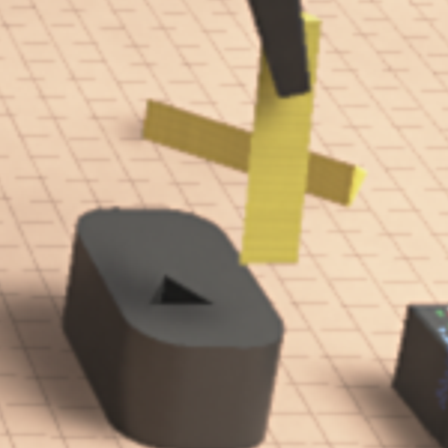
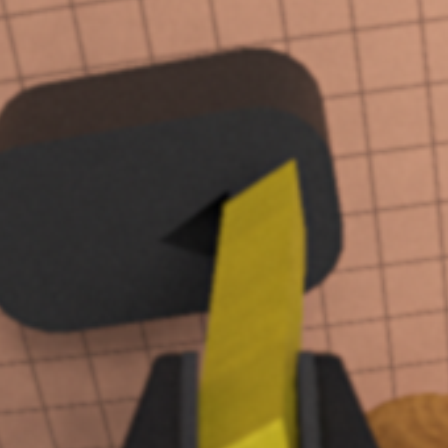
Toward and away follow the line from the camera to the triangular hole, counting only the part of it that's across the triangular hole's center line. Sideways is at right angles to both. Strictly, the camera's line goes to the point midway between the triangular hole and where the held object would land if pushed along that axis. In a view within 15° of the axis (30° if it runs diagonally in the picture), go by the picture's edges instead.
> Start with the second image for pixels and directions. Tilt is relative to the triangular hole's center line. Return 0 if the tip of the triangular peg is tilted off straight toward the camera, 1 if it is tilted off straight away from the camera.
0
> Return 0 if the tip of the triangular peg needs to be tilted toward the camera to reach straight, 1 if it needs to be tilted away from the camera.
1
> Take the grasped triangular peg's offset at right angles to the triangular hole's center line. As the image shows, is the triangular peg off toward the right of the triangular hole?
Yes
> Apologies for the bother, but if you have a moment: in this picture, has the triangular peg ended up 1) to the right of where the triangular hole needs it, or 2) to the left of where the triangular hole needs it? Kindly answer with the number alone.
1
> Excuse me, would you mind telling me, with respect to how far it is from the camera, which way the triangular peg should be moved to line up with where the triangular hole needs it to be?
Farther from the camera
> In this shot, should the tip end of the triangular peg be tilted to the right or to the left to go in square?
It should be tilted to the left.
